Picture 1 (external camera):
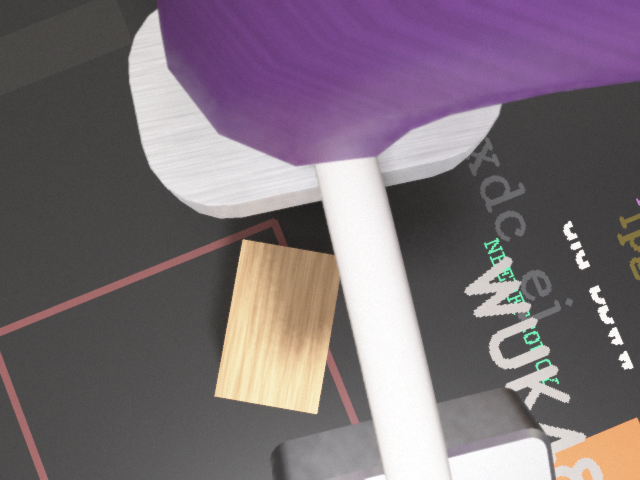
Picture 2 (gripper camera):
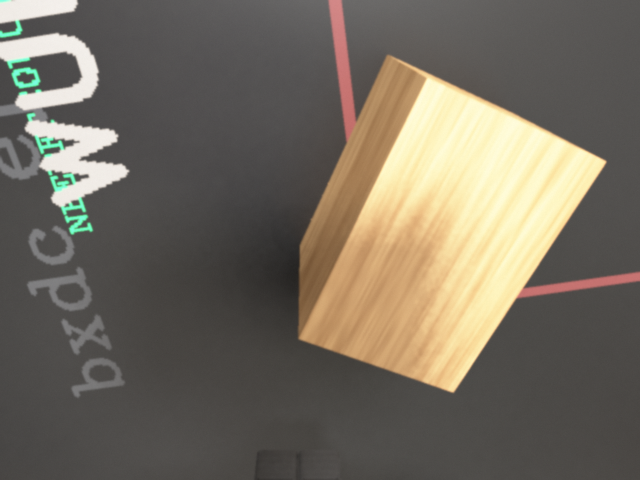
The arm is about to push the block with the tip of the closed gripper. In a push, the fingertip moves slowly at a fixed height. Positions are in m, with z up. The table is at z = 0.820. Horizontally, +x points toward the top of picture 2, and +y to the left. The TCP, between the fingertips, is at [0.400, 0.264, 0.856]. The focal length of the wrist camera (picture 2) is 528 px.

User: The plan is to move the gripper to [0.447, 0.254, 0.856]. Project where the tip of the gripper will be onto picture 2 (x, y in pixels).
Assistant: [344, 293]

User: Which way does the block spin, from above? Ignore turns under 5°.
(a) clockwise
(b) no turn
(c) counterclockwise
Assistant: a
